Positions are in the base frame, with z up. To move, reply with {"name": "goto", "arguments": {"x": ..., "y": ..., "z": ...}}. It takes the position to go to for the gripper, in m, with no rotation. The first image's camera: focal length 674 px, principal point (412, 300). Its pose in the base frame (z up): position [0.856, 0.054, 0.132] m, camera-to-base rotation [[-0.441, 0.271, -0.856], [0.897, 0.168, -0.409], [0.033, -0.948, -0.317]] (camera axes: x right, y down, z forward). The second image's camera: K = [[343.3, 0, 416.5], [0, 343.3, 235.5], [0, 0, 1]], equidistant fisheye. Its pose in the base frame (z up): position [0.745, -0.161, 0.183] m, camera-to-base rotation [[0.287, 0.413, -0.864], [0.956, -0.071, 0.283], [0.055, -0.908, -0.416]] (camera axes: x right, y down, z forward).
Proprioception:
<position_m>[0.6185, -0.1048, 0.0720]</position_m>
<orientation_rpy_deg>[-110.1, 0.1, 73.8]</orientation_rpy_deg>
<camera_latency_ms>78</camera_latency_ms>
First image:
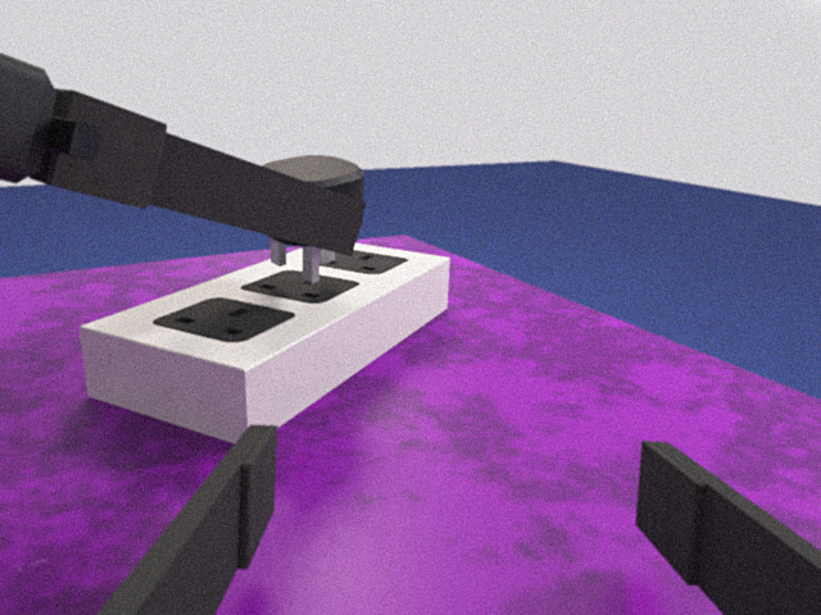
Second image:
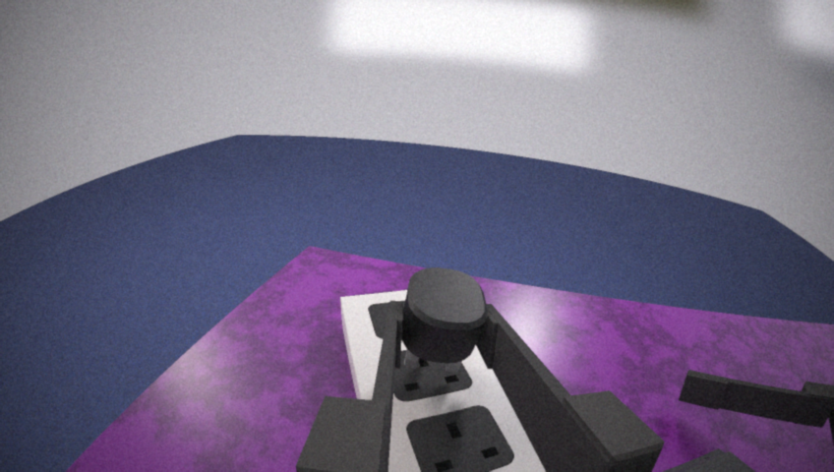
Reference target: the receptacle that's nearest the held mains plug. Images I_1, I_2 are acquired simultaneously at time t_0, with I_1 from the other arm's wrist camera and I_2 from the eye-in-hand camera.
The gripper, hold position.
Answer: {"name": "goto", "arguments": {"x": 0.6185, "y": -0.1048, "z": 0.0720}}

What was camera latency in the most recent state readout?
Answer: 78 ms
